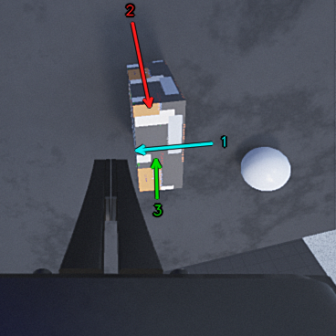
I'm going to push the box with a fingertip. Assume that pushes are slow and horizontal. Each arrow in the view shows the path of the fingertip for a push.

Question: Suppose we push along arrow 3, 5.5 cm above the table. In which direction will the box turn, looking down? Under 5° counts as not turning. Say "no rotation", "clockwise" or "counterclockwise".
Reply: no rotation

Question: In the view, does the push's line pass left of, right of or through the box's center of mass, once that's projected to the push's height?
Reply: Through it

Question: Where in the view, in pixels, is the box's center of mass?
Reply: (152, 122)

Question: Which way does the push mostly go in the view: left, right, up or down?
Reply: up
